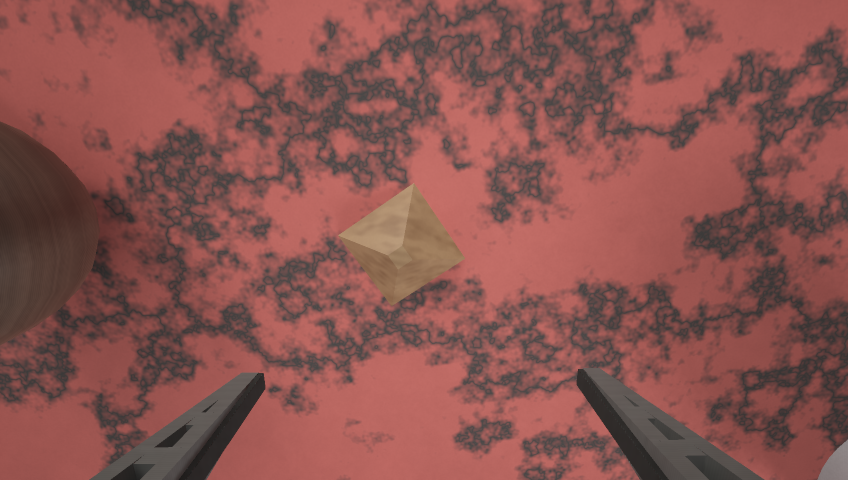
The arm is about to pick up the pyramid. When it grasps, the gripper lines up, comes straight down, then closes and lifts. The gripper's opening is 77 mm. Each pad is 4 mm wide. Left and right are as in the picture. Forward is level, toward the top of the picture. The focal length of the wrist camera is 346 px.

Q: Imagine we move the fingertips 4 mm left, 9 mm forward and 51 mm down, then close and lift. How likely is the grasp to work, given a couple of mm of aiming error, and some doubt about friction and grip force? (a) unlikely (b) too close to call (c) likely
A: a

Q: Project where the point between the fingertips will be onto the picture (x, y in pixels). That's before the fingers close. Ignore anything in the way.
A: [409, 275]

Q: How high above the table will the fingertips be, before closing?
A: 5 mm

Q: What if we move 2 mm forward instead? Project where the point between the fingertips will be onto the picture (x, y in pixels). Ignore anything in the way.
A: [419, 370]
